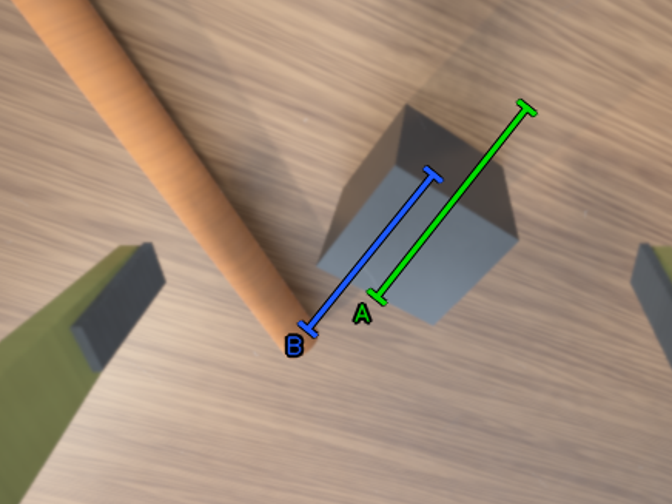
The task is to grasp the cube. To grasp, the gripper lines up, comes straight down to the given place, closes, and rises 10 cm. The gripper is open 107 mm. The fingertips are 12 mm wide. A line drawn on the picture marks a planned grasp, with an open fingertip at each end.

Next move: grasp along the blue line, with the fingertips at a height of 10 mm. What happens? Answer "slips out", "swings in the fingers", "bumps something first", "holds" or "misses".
bumps something first
